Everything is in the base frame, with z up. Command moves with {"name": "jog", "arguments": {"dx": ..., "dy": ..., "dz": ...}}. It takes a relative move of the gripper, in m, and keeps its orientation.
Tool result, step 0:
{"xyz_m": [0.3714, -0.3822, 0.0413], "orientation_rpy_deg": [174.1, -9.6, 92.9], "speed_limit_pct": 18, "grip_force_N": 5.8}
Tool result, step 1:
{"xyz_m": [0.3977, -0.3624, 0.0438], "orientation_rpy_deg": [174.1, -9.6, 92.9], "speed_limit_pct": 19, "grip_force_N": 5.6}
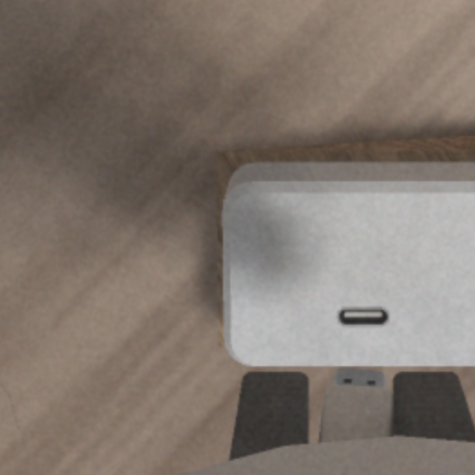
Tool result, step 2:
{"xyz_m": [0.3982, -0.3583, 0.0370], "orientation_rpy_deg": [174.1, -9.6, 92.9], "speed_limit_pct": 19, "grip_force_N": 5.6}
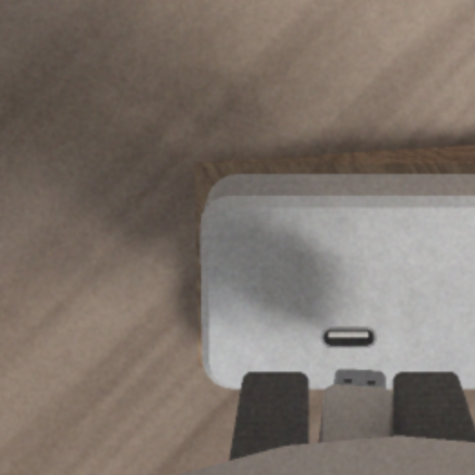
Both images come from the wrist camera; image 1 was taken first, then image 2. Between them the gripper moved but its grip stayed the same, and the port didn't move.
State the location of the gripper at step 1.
[0.3977, -0.3624, 0.0438]
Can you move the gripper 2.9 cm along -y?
{"name": "jog", "arguments": {"dx": 0.0000, "dy": -0.0290, "dz": 0.0000}}
